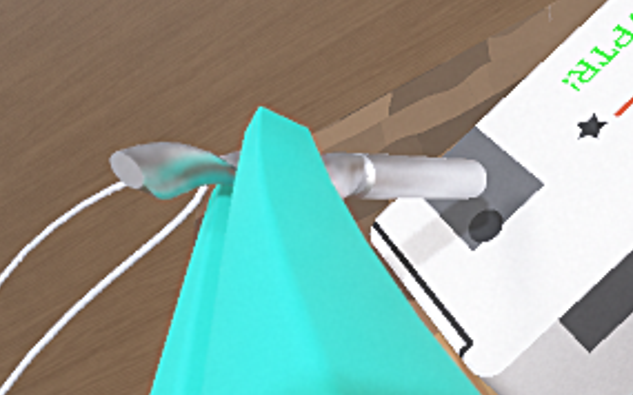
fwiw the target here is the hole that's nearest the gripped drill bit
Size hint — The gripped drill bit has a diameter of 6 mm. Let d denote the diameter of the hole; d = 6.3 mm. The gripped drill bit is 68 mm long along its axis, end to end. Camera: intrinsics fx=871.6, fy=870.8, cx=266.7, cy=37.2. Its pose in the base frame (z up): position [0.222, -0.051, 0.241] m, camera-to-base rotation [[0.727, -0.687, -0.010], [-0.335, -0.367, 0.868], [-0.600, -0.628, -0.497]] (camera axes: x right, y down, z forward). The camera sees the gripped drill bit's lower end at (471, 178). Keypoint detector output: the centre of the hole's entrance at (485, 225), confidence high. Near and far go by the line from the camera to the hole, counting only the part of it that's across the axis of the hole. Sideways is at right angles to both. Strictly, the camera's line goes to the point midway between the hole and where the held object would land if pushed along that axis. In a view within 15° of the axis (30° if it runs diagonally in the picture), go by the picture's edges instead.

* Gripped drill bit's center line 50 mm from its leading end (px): (251, 173)
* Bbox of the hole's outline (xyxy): [468, 209, 503, 242]
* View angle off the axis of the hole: 42 degrees
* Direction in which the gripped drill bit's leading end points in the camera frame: [0.67, 0.13, 0.73]
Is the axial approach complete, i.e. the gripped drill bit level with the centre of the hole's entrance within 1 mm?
No
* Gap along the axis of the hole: 11 mm
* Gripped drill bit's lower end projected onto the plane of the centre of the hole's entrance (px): (504, 216)
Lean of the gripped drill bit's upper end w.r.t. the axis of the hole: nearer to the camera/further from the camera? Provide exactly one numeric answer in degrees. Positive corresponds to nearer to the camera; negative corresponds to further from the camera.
+24
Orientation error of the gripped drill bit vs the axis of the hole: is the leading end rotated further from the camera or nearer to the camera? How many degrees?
Further, 24 degrees
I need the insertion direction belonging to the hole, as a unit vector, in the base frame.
[0.00, 0.00, -1.00]
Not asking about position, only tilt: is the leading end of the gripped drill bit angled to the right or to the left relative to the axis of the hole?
Right
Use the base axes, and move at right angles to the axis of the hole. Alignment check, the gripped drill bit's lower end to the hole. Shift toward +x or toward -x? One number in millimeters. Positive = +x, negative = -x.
-3
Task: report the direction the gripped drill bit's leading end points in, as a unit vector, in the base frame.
[0.39, 0.36, -0.85]
